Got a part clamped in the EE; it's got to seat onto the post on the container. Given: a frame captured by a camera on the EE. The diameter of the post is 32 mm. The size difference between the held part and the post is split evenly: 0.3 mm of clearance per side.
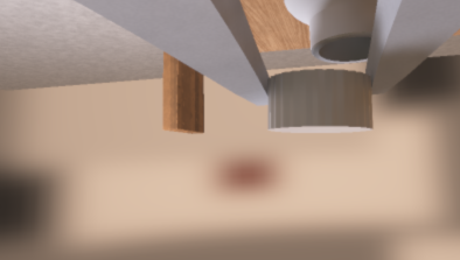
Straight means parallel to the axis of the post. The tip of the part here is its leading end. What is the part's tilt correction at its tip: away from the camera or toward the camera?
The tip needs 6° away from the camera.
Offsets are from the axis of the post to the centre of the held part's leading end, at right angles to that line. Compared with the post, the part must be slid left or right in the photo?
Right
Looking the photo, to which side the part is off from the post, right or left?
Left
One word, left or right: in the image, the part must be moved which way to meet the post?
right
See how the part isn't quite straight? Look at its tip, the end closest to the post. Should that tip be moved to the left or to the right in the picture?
Left
